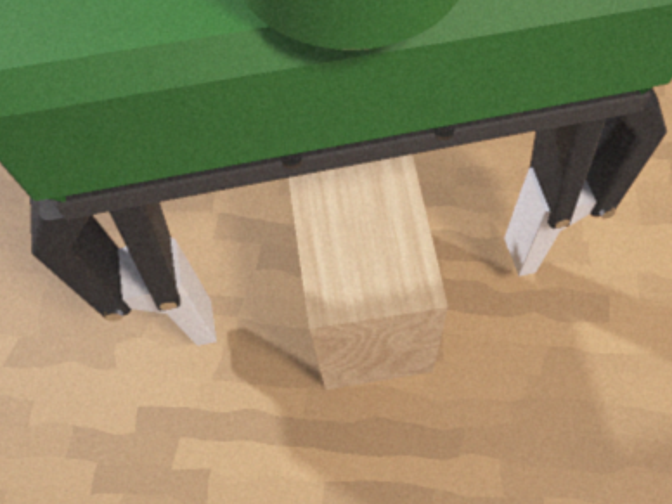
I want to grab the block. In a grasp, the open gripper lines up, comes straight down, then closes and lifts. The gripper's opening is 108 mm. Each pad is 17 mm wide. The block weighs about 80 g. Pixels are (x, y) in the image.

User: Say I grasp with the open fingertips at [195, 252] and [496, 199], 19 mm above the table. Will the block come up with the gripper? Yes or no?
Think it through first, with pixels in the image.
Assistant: Way in: clear.
The fingers overlap it by 36 mm from their tips.
Width at the pads: 38 mm
Once gripped, the pads press on it head-on.
Weight: about 80 g
Center of mass: [363, 264], 21 mm horizontally from the middle of where it's gripped
The pads can hold that.
Answer: Yes
